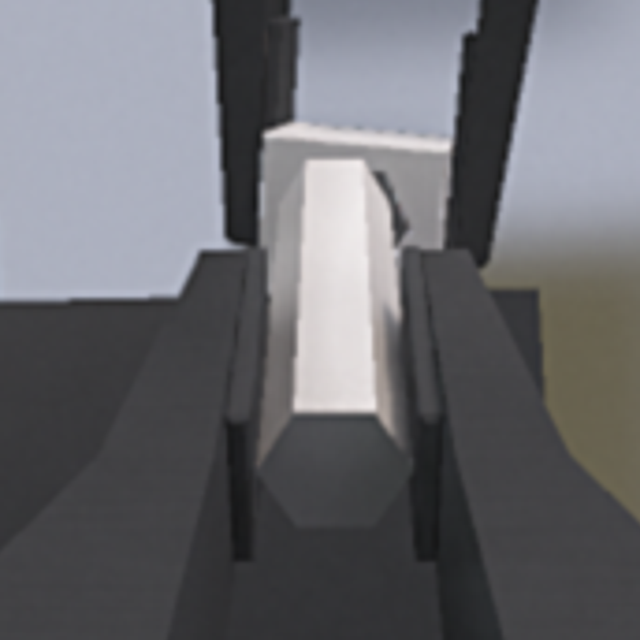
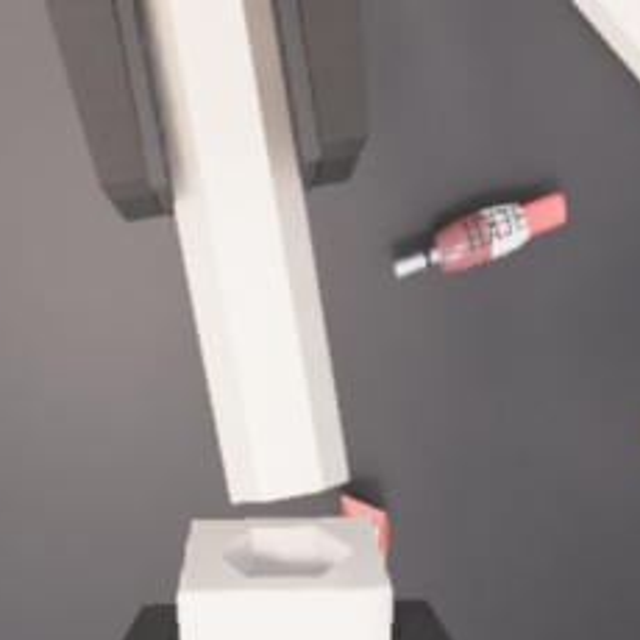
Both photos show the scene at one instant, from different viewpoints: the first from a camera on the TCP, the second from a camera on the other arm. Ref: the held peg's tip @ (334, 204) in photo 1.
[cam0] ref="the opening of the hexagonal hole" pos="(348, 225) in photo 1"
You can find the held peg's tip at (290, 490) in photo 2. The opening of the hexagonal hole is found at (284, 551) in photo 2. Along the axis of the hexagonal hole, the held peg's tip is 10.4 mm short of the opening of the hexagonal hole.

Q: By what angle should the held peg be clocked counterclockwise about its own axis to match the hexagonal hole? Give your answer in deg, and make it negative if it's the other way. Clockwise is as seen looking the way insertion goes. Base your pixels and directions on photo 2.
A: -3
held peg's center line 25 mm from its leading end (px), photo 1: (334, 284)
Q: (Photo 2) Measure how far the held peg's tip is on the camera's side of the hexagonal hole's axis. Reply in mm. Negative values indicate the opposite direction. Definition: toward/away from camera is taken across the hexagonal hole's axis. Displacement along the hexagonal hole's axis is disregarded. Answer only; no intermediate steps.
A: 4
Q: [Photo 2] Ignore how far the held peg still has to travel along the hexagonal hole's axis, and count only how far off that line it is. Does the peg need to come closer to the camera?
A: No.
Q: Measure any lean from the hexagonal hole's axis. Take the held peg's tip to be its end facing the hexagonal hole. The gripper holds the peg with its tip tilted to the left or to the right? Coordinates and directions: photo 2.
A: The tip is tilted to the right.
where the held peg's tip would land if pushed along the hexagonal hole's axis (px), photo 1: (344, 195)
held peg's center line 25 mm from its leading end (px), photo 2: (254, 286)
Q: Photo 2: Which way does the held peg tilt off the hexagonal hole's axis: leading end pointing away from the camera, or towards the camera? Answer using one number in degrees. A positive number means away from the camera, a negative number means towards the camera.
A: -15
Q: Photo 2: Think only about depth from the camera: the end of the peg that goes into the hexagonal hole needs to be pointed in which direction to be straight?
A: Away from the camera
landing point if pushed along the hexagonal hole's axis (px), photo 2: (291, 564)
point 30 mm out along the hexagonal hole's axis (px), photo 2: (279, 324)
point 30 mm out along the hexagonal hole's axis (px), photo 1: (316, 259)
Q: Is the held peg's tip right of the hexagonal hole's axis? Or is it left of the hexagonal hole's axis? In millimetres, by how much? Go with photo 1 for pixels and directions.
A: 1 mm left
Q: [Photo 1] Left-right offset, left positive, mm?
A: 1 mm
